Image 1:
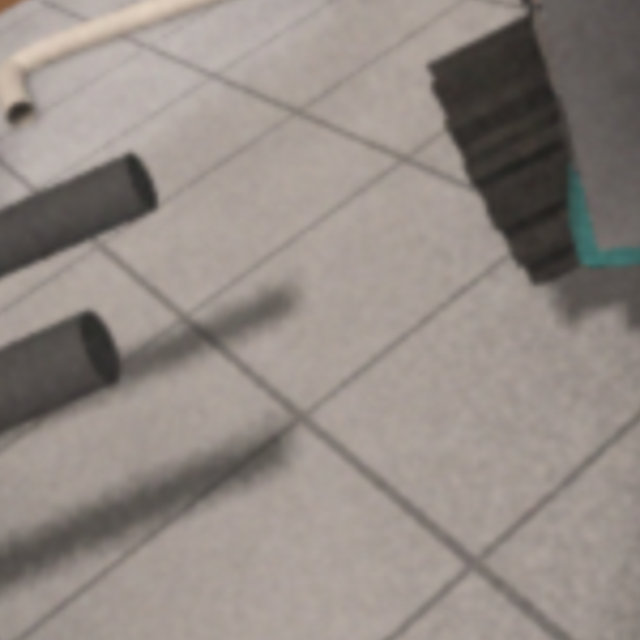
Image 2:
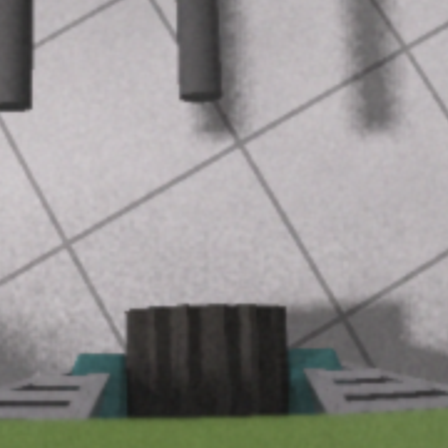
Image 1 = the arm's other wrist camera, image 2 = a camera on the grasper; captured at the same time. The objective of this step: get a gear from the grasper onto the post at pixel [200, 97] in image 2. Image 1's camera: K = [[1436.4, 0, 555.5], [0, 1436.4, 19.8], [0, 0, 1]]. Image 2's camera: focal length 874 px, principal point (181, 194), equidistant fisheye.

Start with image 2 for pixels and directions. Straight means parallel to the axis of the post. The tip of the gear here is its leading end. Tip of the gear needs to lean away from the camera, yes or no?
No
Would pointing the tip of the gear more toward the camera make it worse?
No
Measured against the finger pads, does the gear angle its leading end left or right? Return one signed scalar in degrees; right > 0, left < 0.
0
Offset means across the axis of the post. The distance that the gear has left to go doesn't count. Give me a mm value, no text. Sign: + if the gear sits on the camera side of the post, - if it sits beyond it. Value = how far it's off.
-11
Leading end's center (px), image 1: (484, 173)
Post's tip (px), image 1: (142, 181)
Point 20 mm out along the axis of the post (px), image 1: (370, 82)
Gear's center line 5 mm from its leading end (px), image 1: (538, 146)
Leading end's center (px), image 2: (205, 310)
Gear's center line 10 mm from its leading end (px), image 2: (207, 387)
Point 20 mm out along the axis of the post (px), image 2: (206, 264)
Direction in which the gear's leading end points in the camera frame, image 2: [-0.02, -0.98, 0.21]
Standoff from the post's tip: 25 mm
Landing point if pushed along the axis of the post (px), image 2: (199, 119)
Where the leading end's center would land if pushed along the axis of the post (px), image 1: (207, 294)
